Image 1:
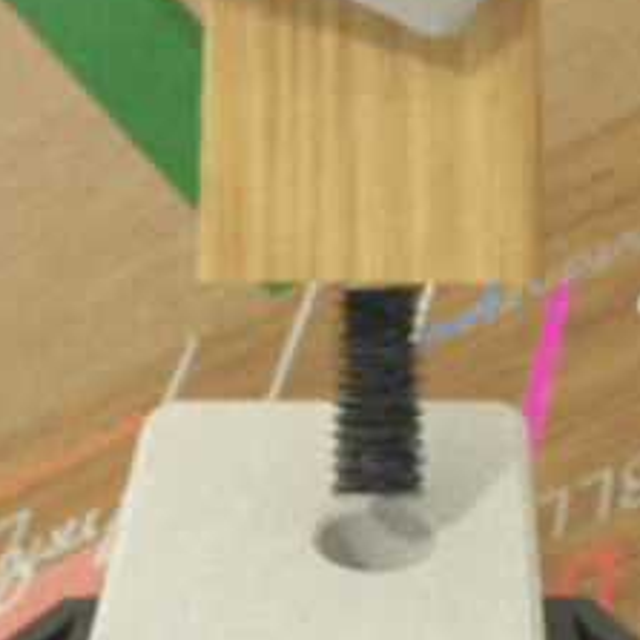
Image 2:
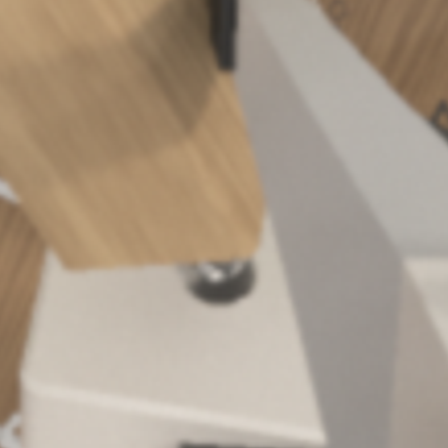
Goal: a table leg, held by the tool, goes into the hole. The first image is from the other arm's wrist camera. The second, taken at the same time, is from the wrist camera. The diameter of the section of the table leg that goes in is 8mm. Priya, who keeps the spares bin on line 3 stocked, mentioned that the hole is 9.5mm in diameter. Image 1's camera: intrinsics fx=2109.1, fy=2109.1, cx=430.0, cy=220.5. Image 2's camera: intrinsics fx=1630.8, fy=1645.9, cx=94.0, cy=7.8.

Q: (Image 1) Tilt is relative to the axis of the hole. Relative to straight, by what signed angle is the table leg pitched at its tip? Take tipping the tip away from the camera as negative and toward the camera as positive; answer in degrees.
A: +26°

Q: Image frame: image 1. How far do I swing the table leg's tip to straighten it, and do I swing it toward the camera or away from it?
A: 26°, away from the camera

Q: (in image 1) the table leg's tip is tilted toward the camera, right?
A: yes
